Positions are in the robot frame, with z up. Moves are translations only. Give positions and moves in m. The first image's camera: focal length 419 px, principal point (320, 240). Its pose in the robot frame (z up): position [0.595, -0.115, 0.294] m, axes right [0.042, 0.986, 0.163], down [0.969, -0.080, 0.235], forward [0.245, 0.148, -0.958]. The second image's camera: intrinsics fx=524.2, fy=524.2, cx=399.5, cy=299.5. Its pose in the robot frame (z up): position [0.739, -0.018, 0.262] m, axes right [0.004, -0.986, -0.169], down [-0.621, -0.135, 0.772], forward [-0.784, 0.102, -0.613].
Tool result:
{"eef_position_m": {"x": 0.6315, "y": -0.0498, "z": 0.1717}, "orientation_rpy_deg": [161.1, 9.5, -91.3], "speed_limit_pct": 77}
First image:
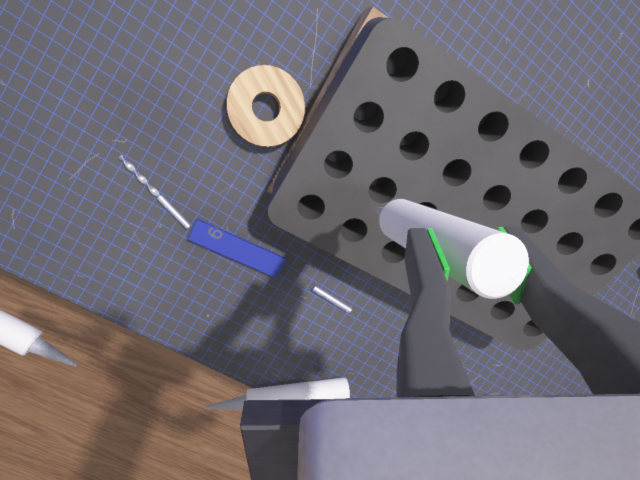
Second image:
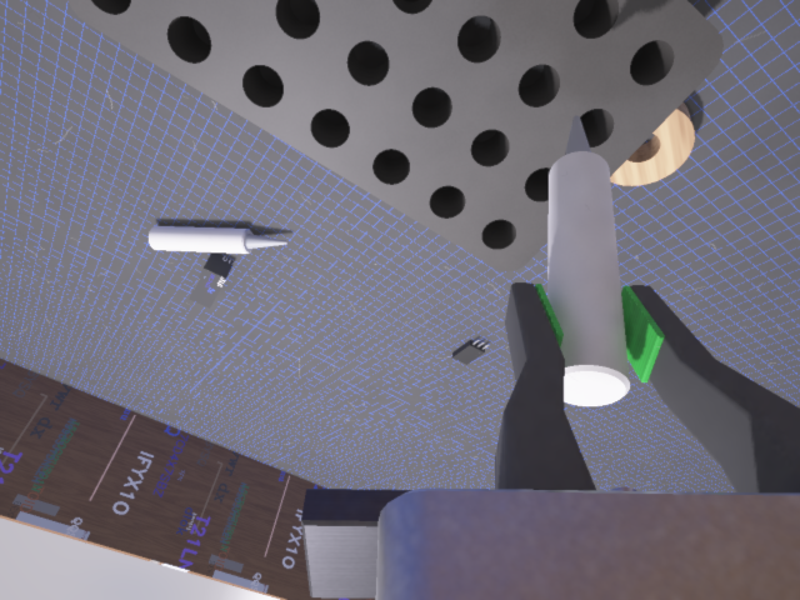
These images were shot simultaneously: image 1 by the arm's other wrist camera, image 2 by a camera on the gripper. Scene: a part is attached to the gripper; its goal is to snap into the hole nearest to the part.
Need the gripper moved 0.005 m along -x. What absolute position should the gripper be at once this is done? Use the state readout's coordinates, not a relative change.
{"x": 0.6265, "y": -0.0498, "z": 0.1717}

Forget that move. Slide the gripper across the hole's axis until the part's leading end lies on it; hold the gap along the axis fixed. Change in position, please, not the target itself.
{"x": 0.0024, "y": 0.0071, "z": 0.0005}
